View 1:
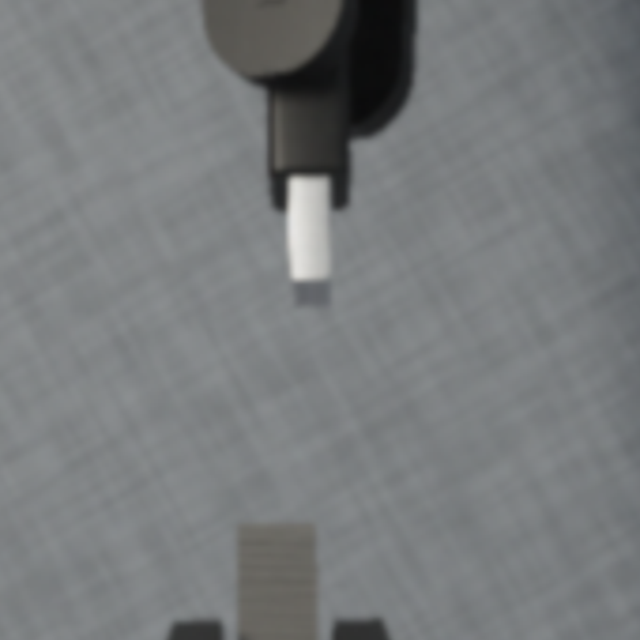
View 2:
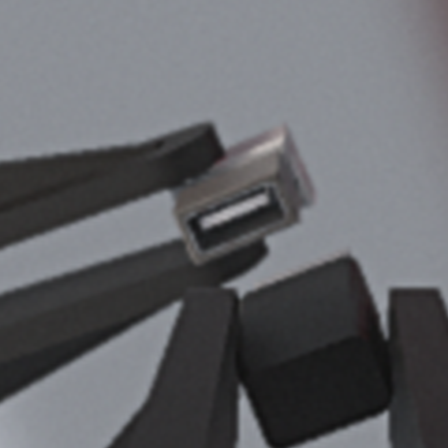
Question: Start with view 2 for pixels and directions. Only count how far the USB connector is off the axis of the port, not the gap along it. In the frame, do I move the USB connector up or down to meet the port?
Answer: up
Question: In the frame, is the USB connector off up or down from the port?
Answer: down
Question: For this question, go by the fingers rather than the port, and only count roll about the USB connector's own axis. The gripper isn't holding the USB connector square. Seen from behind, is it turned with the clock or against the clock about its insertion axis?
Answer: It's turned against the clock.
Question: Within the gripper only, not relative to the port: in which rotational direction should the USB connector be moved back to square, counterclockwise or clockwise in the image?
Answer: Clockwise
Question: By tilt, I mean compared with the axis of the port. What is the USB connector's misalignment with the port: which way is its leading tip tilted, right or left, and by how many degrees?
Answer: Left, 2 degrees
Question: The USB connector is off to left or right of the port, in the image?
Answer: Right
